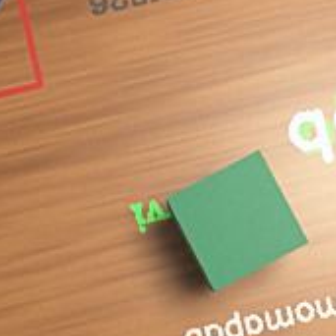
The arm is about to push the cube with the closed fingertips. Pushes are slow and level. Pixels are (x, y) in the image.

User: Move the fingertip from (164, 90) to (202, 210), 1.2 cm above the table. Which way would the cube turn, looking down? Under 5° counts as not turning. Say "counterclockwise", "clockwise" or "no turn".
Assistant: counterclockwise
